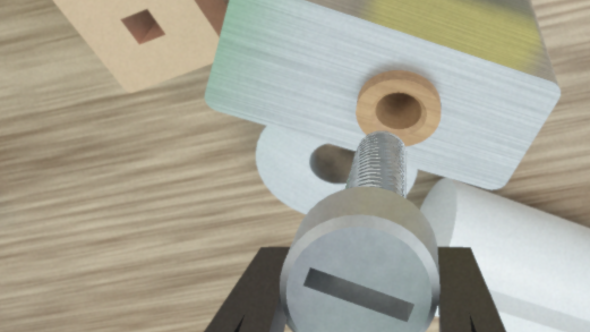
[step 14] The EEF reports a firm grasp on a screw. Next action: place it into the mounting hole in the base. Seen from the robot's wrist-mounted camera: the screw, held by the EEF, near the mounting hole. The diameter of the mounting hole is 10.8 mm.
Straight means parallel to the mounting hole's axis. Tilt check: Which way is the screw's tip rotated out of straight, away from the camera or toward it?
The tip is rotated 21.5° away from the camera.
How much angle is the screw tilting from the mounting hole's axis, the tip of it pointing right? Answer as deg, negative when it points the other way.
1.4
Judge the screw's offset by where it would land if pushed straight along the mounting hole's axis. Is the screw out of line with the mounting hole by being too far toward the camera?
Yes
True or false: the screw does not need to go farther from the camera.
False
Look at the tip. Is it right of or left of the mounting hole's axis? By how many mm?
left, 2.9 mm
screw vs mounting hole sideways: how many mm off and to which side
2.9 mm, left
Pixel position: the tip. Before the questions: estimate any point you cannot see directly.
[381, 154]
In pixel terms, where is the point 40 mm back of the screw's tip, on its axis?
[363, 267]
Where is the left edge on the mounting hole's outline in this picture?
[375, 113]
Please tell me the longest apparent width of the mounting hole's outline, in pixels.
47 px
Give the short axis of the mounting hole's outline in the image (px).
37 px
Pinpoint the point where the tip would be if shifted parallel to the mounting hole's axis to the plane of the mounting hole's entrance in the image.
[387, 79]
